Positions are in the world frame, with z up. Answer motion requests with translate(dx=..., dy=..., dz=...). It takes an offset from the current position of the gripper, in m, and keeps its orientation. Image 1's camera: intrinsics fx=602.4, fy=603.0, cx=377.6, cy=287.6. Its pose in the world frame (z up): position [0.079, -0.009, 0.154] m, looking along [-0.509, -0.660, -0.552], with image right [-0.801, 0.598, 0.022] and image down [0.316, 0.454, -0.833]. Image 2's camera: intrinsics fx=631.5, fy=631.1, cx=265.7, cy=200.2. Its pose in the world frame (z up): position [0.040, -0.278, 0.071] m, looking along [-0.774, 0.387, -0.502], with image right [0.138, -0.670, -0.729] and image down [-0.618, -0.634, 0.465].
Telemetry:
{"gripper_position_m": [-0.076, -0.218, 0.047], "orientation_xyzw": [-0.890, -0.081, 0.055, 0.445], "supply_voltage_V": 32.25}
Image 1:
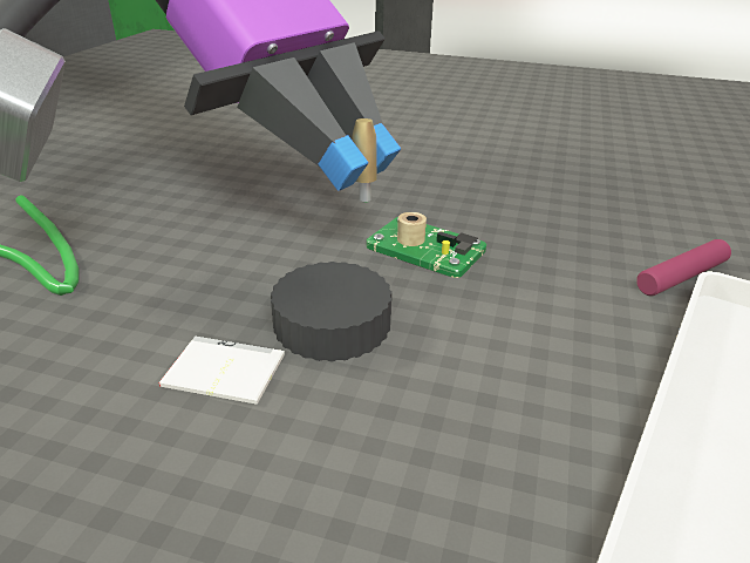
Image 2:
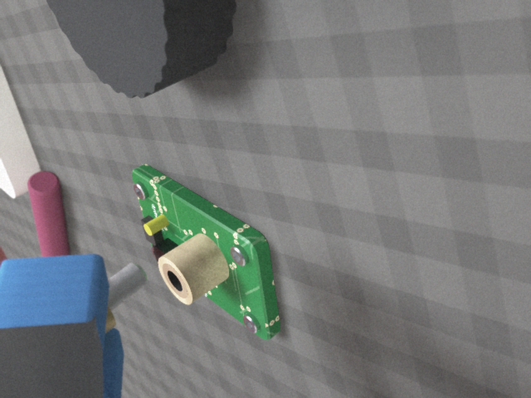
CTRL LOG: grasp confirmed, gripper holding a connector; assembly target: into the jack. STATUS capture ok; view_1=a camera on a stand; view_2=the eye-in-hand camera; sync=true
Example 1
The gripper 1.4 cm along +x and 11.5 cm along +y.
translate(dx=0.014, dy=0.115, dz=0.000)
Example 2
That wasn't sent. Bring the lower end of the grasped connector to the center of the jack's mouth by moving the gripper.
translate(dx=-0.025, dy=0.006, dz=-0.014)
